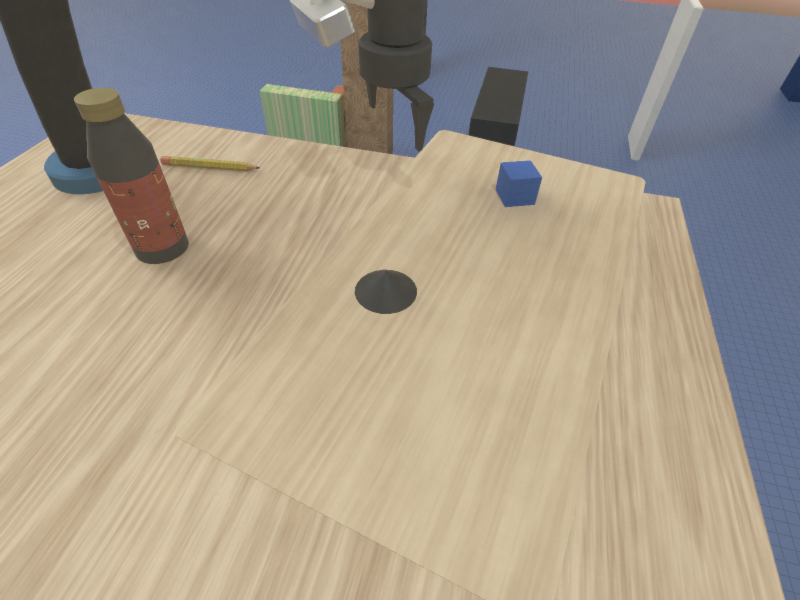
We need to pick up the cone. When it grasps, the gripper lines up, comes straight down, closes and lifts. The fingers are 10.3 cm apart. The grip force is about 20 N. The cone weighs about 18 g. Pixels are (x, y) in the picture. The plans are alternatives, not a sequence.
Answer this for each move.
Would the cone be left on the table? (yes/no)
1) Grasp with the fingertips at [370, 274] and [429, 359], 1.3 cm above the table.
yes
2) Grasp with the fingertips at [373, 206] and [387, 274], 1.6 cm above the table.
yes
